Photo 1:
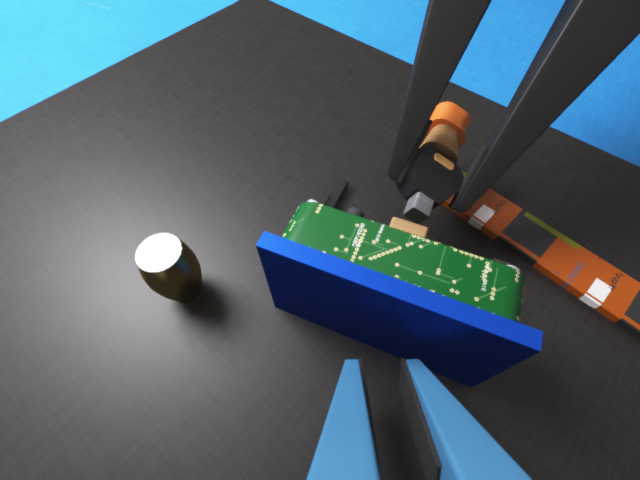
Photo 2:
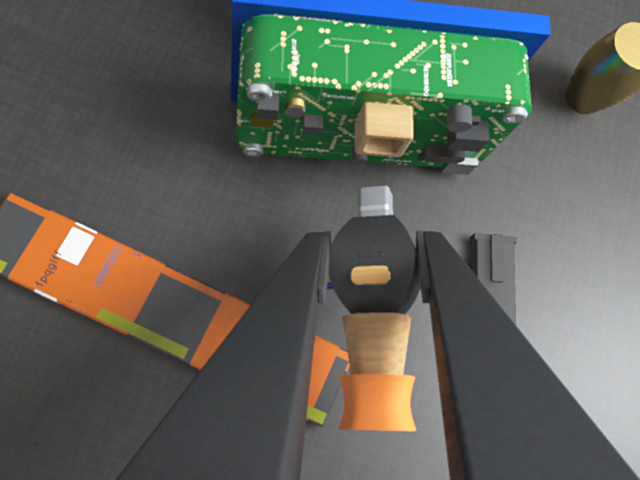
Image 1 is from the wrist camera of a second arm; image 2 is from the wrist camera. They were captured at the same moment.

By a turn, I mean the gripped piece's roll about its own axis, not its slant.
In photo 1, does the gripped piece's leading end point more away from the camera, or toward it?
toward

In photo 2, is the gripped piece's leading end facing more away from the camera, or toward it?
away

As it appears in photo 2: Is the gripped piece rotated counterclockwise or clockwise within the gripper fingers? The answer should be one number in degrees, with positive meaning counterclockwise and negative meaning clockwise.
11

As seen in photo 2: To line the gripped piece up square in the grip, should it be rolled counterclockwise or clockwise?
clockwise

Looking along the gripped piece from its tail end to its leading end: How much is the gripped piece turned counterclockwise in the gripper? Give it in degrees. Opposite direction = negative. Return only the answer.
11
